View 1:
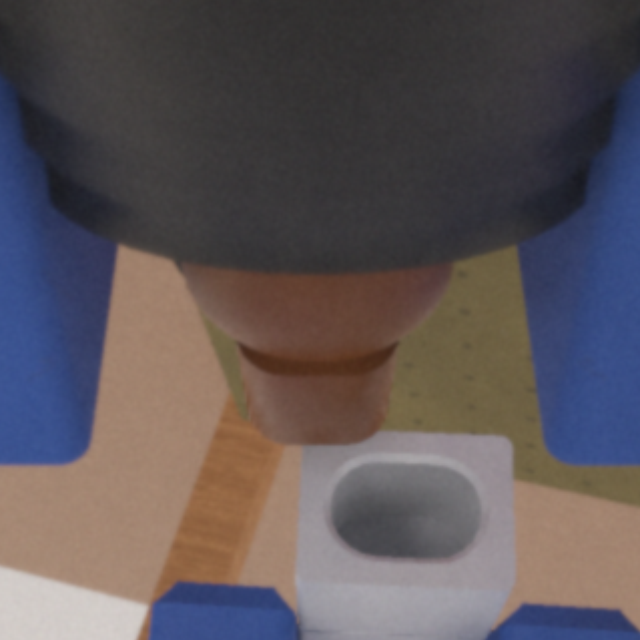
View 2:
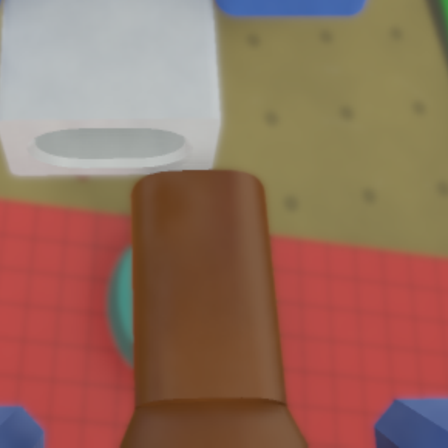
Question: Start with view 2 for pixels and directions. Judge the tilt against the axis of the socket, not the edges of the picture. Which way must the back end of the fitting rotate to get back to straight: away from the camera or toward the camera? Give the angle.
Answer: Away from the camera, 5°
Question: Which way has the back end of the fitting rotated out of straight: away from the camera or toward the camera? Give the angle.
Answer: Toward the camera, 5°
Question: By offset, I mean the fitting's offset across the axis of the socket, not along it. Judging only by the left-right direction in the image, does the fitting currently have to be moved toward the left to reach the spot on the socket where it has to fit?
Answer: Yes
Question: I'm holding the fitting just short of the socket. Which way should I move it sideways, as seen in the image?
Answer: Left.
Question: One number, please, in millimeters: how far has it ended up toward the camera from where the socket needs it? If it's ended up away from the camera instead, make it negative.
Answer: -7 mm
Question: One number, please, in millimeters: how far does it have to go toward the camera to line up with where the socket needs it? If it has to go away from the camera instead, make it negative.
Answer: +7 mm
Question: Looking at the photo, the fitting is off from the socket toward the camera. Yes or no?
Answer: No
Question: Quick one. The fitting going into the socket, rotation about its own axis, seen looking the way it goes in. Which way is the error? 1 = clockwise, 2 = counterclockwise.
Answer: 2
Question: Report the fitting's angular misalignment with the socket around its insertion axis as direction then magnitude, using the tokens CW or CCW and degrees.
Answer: CCW 2
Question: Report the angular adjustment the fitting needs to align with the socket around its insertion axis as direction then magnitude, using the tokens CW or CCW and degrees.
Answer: CW 2
